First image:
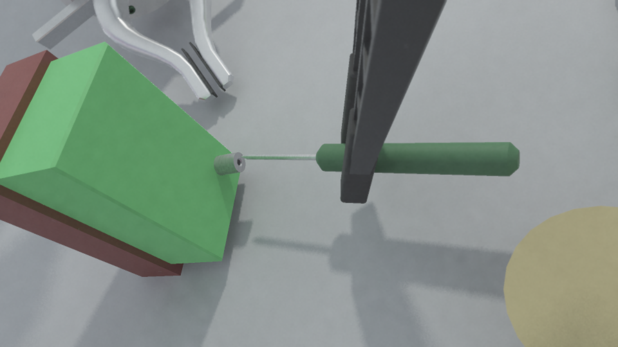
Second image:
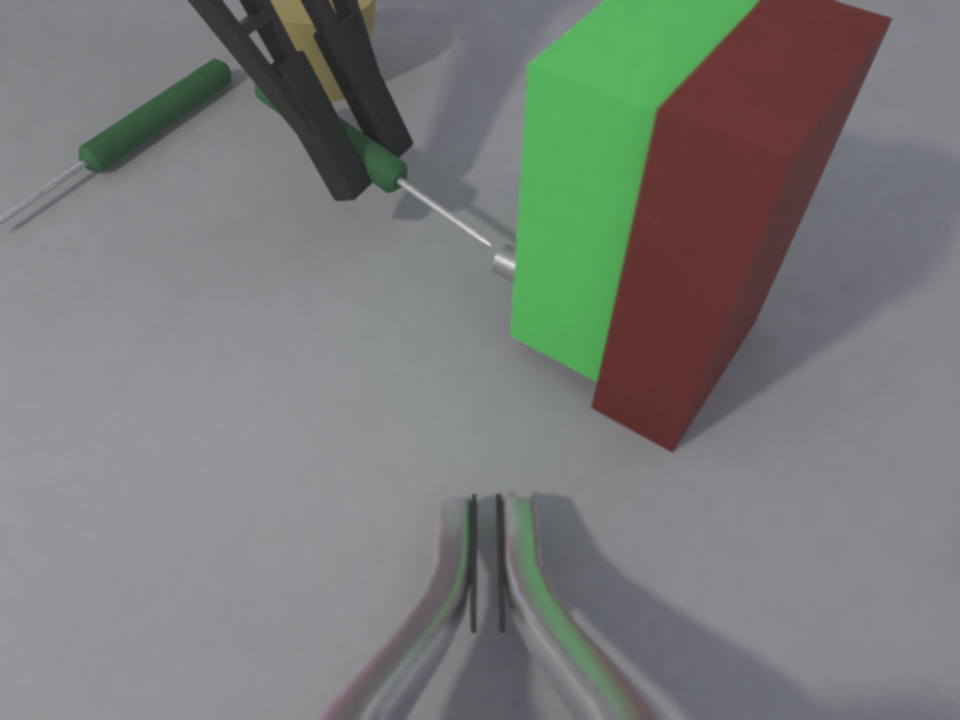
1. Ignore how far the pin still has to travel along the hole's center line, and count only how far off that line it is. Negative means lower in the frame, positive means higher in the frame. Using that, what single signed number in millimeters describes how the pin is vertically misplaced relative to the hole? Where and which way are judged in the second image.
+1.5 mm
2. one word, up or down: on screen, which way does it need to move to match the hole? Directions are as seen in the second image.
down
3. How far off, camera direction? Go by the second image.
2.2 mm too close to the camera.
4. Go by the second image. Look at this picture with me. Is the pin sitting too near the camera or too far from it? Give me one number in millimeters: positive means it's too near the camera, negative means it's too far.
+2.2 mm
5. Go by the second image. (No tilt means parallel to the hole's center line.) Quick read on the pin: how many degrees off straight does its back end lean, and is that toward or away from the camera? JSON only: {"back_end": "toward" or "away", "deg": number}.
{"back_end": "away", "deg": 6}
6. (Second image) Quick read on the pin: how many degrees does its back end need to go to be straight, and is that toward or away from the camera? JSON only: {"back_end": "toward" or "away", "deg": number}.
{"back_end": "toward", "deg": 6}
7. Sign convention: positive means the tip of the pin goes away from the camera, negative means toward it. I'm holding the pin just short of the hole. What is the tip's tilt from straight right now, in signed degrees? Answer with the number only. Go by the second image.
-6
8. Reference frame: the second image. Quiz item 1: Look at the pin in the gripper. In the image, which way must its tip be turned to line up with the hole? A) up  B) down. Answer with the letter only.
A
